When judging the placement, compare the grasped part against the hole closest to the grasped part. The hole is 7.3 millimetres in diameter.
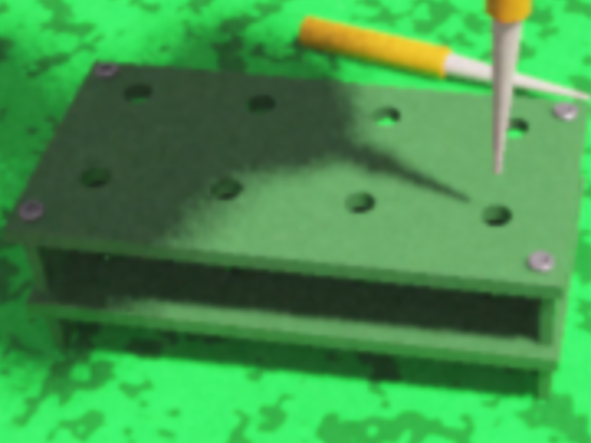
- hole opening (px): (496, 215)
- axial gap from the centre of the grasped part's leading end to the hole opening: 12 mm
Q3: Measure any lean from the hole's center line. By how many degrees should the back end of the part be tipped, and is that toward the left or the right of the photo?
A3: 2°, toward the left.
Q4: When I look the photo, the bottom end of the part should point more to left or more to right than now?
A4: right
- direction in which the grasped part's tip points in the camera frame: [-0.04, 0.70, 0.71]
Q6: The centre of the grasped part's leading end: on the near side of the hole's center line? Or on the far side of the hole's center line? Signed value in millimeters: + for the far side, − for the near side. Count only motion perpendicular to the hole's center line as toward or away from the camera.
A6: 1
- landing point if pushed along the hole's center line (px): (496, 212)
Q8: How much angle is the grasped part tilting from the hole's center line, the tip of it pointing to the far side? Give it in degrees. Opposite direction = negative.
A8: 1
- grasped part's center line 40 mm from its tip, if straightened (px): (497, 23)
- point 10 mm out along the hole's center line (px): (496, 182)
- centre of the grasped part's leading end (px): (496, 172)
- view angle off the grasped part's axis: 47 deg
